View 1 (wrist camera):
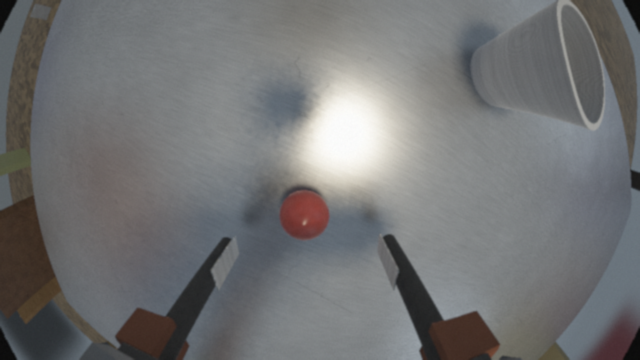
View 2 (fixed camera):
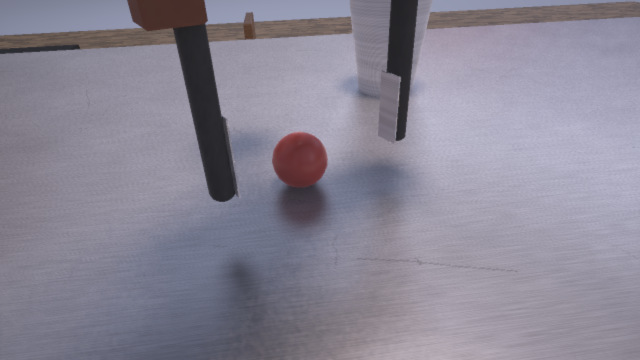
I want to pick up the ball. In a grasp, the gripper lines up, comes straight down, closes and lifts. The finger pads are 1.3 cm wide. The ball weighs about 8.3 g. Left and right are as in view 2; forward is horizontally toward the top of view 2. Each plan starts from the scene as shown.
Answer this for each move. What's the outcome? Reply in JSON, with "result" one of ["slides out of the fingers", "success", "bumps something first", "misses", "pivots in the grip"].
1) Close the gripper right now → {"result": "slides out of the fingers"}
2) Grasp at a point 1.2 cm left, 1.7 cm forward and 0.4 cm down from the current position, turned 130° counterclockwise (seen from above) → {"result": "success"}
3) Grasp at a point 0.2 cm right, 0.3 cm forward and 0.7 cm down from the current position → {"result": "slides out of the fingers"}
